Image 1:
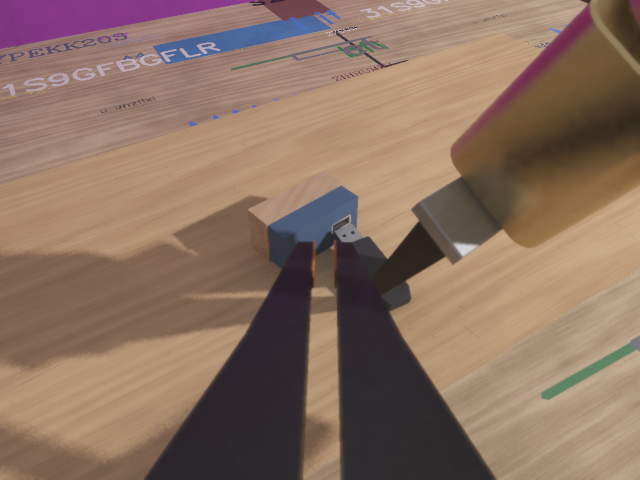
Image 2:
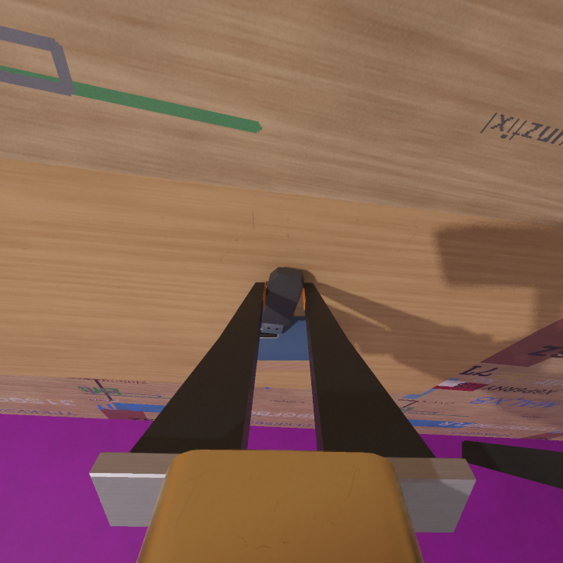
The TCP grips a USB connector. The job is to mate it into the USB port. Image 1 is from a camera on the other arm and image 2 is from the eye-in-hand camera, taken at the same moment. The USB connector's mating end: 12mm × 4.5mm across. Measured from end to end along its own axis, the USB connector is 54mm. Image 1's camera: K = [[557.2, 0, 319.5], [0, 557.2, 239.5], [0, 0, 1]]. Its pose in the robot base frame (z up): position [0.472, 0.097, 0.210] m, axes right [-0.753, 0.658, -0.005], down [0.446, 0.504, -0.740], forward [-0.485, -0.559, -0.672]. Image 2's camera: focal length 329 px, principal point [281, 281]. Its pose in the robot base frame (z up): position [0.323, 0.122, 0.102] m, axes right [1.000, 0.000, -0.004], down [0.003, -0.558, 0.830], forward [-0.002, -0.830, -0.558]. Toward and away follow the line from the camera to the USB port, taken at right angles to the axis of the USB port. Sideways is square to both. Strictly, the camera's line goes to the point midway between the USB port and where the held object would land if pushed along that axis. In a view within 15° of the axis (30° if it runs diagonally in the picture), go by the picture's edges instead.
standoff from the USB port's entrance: 4 mm
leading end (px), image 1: [342, 229]
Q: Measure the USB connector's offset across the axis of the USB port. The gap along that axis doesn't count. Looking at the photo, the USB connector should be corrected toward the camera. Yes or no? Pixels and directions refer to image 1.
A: No
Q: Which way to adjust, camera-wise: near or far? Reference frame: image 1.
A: Far.
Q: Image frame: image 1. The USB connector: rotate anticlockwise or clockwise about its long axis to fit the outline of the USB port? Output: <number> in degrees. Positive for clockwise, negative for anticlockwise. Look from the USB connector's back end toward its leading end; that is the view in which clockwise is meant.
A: -0.7
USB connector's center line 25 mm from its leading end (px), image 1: [367, 262]
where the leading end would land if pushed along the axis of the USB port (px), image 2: [271, 333]
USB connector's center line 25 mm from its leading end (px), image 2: [278, 306]
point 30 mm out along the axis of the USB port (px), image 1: [381, 252]
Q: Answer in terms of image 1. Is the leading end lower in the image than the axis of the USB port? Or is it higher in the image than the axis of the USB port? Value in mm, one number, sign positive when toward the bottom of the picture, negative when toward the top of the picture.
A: 2
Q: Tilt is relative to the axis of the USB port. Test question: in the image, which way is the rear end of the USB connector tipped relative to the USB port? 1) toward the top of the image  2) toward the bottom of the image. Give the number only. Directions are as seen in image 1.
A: 2
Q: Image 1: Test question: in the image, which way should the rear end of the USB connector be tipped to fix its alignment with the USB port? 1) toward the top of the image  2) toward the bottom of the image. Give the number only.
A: 1
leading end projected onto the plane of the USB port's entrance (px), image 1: [337, 226]
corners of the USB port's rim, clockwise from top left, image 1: [332, 225], [349, 216], [349, 222], [332, 232]
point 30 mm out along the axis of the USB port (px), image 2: [265, 310]
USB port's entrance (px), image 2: [267, 333]
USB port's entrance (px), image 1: [341, 224]
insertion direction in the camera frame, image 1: [-0.66, -0.50, 0.56]
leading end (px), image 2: [271, 330]
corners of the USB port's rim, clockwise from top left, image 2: [258, 329], [277, 330], [277, 336], [257, 336]
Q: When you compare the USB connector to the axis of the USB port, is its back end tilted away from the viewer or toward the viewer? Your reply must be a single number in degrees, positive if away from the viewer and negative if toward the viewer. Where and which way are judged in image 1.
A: -0.7
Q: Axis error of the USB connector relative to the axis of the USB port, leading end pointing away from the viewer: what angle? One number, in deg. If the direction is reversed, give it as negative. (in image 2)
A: -7.1
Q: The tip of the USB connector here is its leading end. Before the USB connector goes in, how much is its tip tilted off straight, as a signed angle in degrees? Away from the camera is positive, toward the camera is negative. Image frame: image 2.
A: -7.1°
